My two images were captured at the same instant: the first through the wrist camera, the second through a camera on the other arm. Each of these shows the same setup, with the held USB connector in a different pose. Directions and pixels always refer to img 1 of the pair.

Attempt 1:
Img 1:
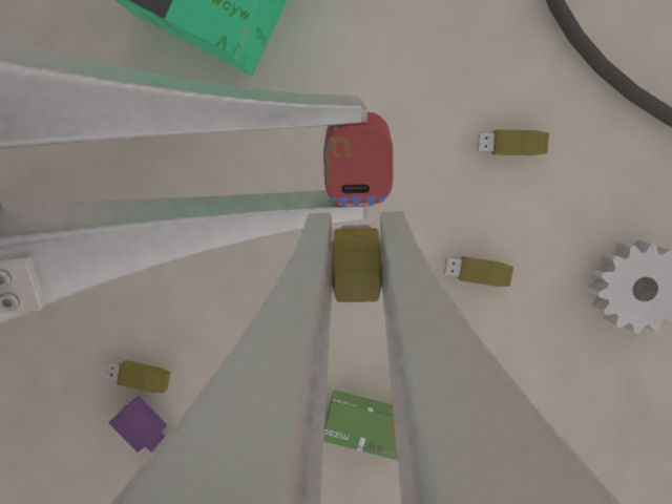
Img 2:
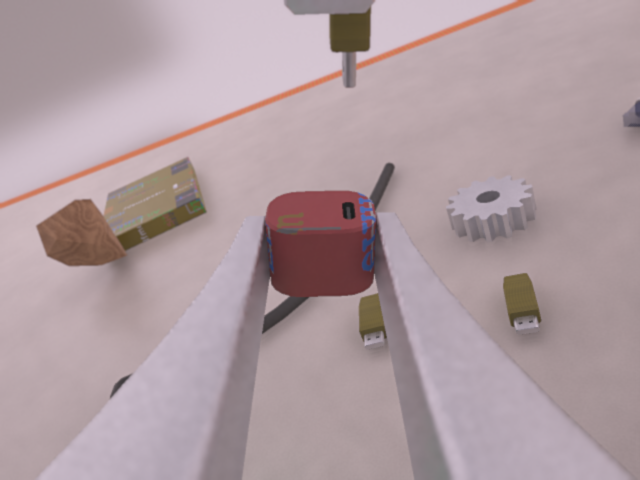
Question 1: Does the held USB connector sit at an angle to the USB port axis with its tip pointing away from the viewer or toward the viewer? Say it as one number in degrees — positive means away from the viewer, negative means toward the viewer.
0.0
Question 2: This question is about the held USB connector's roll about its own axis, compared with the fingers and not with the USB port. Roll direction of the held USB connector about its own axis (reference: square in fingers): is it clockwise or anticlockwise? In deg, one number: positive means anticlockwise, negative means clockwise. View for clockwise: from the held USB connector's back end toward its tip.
0.0
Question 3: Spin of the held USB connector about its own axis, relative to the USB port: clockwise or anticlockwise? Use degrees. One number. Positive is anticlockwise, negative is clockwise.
0.0
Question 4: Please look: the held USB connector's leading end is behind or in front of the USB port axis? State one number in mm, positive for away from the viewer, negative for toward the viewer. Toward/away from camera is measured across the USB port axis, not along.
0.0
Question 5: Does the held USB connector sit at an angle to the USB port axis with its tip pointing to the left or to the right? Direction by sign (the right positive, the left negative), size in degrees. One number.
0.0

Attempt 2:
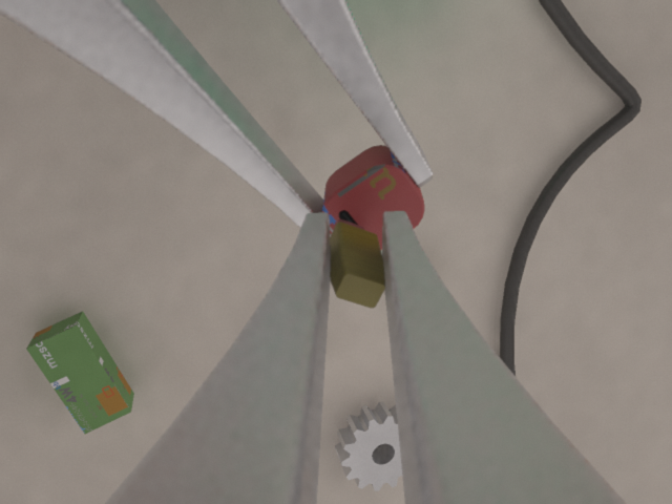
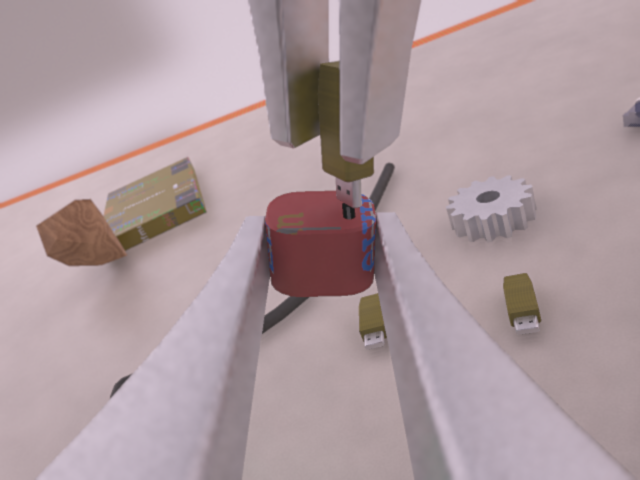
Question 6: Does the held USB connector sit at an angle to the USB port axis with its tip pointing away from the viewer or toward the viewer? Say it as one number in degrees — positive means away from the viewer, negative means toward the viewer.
-2.4
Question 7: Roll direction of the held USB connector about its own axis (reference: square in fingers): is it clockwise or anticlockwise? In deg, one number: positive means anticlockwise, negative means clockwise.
-24.0
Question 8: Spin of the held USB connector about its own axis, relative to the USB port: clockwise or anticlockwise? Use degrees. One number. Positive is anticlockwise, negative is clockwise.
31.2
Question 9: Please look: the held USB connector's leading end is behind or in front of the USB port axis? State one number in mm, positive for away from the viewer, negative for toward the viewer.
0.0
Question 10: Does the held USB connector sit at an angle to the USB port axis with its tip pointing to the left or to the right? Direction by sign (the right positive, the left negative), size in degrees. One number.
-4.2

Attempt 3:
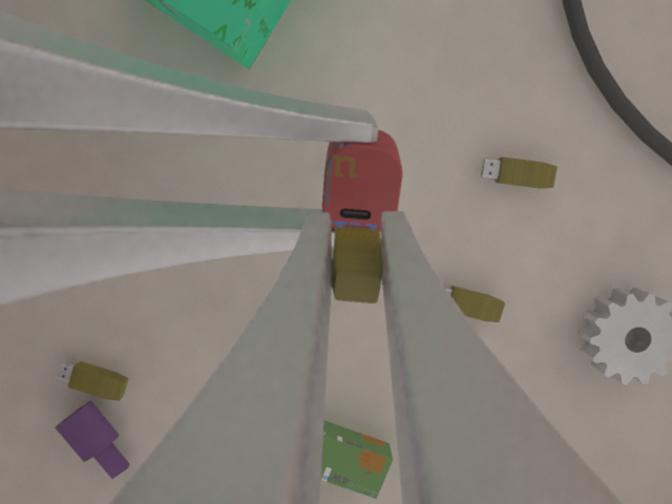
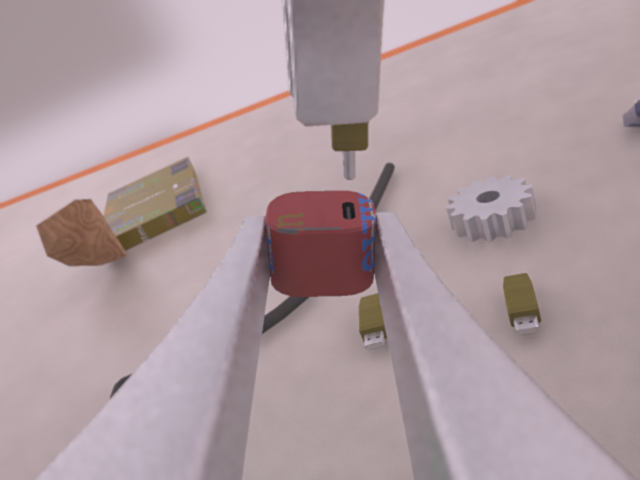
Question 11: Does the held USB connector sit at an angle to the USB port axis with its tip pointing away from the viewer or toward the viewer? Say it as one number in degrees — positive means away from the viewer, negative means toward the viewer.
0.4
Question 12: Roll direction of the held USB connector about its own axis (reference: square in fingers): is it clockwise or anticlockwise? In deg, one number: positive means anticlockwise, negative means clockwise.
-6.4
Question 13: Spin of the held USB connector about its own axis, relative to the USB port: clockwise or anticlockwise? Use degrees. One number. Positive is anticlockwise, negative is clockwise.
0.0
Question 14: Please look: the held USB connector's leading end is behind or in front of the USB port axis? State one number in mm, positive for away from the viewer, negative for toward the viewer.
0.1
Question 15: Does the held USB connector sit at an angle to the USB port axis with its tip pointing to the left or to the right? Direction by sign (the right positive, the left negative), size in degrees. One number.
-0.2

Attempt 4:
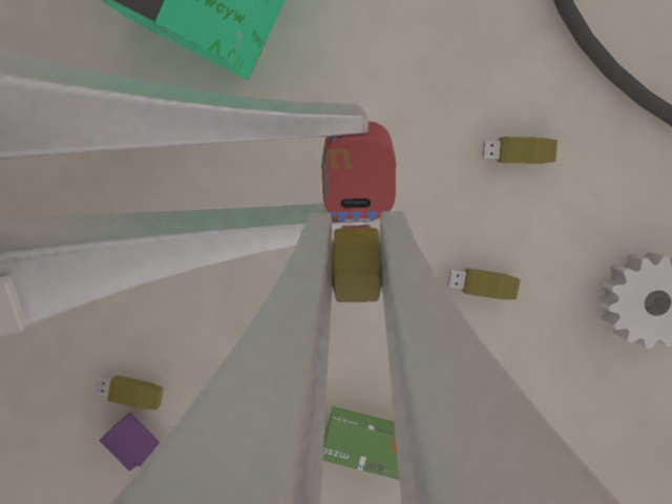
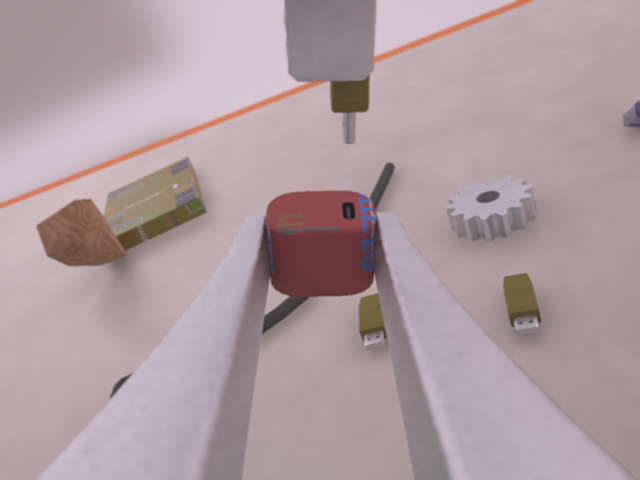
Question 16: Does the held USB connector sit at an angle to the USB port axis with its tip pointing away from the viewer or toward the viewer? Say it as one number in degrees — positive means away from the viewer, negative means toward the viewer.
0.0
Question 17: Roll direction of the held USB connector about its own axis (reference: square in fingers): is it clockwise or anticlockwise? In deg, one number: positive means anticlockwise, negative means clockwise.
0.0
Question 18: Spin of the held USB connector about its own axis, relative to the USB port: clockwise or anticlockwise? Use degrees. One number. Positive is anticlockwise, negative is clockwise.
0.0
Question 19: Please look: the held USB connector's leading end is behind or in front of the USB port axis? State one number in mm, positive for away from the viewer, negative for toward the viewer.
0.0
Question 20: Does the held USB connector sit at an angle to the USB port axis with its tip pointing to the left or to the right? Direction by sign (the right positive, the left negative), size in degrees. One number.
0.0

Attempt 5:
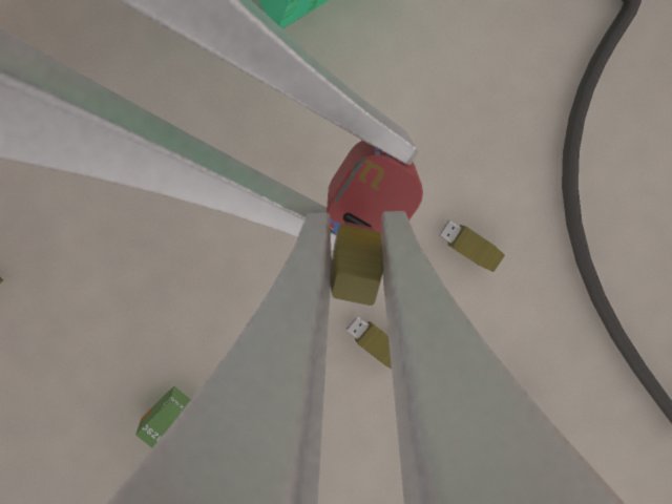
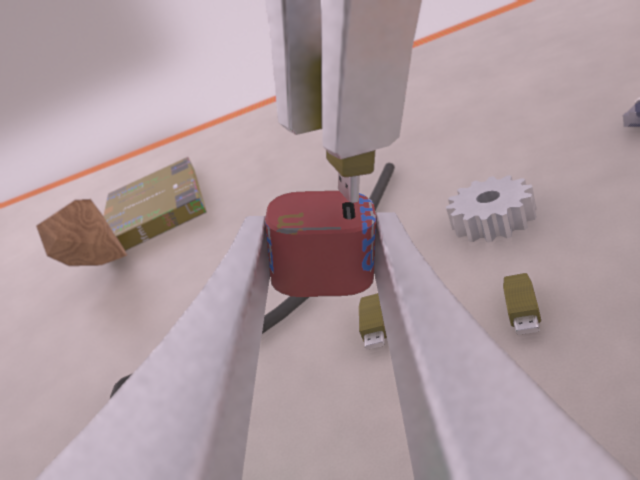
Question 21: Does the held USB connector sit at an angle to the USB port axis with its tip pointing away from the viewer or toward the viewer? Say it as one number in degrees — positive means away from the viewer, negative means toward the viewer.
-1.4
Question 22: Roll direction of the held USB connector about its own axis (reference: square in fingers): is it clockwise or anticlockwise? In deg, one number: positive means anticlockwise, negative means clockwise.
-13.5
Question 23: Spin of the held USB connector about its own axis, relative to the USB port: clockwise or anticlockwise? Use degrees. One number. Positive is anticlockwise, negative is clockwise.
19.9
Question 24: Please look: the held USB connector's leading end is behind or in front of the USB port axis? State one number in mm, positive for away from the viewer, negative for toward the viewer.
-0.1
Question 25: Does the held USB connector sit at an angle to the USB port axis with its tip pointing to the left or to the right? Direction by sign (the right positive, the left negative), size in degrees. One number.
2.2
